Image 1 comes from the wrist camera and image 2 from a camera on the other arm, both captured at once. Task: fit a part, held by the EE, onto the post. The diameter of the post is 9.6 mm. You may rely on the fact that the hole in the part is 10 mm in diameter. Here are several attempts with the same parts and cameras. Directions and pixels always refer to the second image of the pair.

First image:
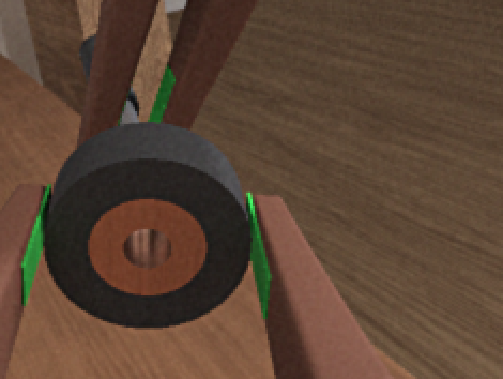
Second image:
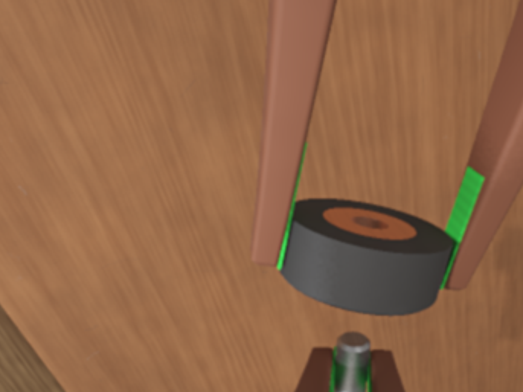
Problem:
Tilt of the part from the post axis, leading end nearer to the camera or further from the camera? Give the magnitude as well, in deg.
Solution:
7° nearer
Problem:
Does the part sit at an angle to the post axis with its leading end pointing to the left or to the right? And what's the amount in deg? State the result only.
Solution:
7° left
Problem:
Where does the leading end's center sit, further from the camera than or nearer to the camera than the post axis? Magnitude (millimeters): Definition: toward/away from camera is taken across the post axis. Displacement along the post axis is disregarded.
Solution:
1.3 mm further
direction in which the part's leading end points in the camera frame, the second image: [-0.18, 0.92, 0.35]

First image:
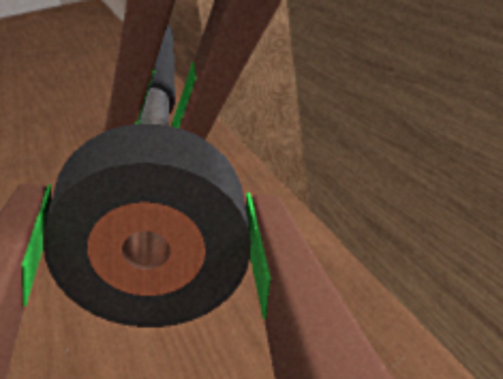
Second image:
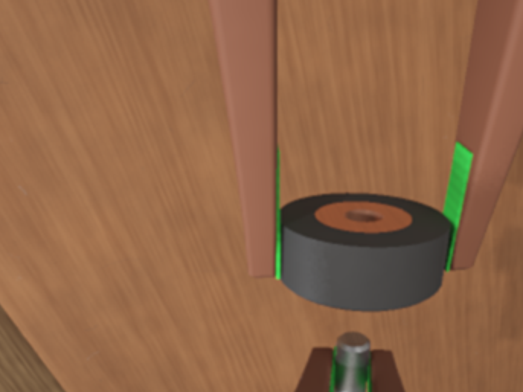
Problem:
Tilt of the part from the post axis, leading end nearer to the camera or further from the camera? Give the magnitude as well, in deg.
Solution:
3° nearer
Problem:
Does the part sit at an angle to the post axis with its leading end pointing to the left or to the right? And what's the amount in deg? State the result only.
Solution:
1° right
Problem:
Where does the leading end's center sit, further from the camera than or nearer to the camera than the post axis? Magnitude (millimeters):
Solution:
0.1 mm further
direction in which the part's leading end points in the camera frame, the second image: [-0.04, 0.92, 0.40]
